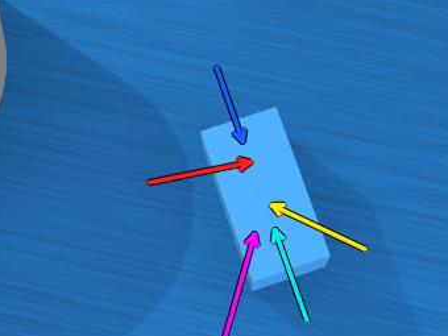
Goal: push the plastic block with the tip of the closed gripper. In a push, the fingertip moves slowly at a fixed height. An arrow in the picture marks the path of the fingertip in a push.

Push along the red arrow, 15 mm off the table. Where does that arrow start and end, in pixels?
From (149, 182) to (250, 162)

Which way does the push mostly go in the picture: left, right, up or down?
right

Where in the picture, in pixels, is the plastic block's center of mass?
(263, 200)

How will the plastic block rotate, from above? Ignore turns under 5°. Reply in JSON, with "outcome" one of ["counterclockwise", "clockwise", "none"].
{"outcome": "clockwise"}
